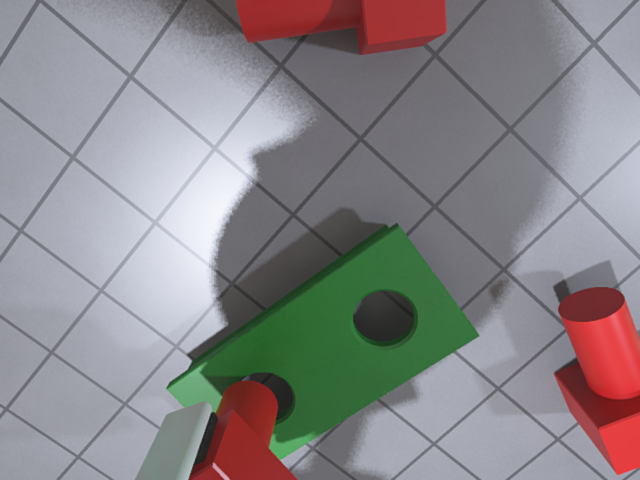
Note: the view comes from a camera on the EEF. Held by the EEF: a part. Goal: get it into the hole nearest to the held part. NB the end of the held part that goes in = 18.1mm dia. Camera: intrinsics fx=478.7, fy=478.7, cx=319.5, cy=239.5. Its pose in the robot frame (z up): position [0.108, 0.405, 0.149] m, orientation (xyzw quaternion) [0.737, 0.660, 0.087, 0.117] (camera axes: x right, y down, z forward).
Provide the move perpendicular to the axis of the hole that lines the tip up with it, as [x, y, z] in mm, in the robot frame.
[0.0, 4.2, 0.0]
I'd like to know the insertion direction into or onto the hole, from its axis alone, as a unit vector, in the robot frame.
[0.00, 0.00, -1.00]
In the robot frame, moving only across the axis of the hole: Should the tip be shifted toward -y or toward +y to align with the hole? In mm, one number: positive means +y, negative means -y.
4
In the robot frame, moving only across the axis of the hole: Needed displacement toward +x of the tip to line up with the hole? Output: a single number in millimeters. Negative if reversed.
0
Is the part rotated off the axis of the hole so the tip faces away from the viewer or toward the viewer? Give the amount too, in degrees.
Toward, 1.2 degrees
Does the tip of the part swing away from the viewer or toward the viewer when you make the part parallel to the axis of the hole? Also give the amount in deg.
Away, 1.2 degrees
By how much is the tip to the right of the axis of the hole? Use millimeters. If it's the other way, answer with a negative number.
-4
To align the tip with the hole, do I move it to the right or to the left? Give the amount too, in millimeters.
Right, 4 mm
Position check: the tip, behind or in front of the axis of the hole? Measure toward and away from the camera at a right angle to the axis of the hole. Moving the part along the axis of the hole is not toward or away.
Behind
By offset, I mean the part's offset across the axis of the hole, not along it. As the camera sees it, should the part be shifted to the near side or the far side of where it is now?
the near side
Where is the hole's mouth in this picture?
[263, 399]
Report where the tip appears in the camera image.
[249, 405]
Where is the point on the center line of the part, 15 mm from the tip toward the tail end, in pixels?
[239, 437]
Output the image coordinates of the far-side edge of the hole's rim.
[257, 423]
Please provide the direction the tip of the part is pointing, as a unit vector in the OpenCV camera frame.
[0.06, -0.30, 0.95]
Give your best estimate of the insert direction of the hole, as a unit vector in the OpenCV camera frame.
[0.03, -0.29, 0.96]
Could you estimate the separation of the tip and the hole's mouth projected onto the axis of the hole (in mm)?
2 mm
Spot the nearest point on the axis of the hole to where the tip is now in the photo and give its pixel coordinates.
[262, 404]
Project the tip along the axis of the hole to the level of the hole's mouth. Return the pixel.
[250, 400]
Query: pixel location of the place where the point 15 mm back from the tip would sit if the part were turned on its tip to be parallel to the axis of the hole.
[240, 437]
